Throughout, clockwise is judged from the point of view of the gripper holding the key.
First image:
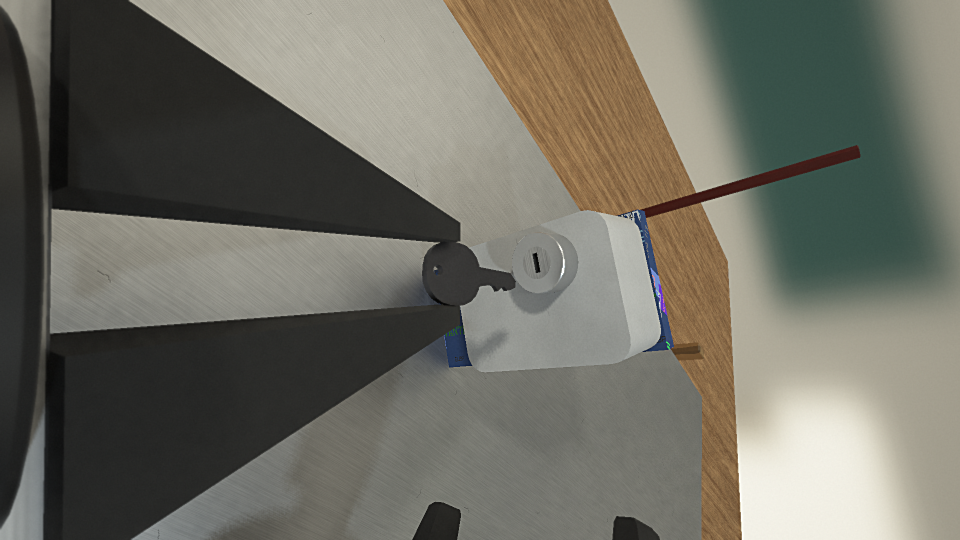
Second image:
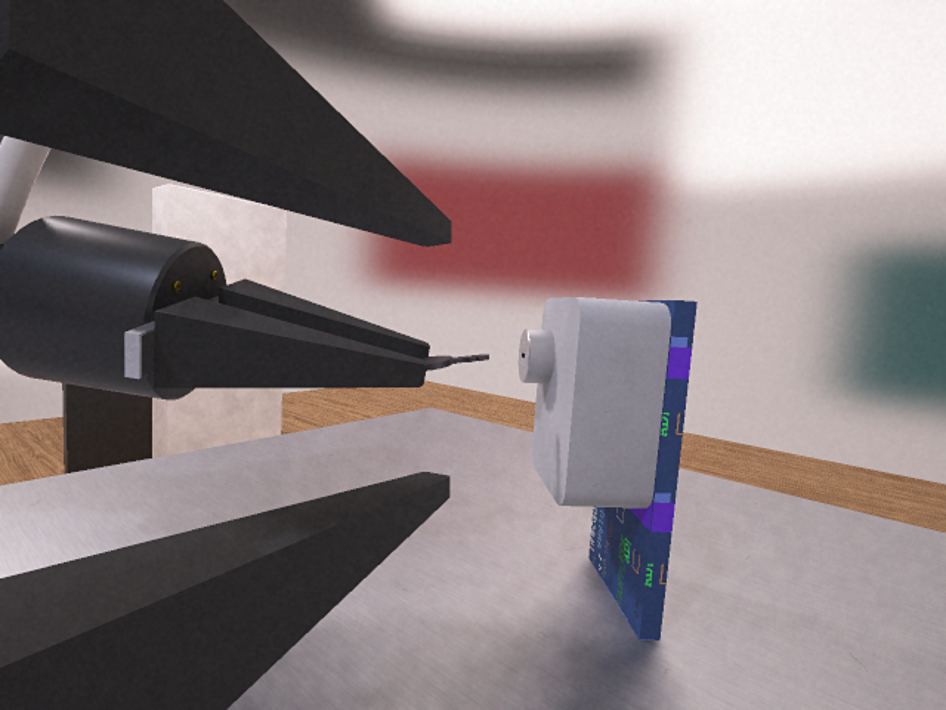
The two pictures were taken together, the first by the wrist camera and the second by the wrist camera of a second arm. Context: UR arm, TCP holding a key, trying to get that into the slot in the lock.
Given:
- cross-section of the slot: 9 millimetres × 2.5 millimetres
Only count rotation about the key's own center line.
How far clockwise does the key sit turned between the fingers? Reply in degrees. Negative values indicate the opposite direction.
-9
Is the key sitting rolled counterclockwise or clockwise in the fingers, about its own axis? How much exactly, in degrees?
9° counterclockwise
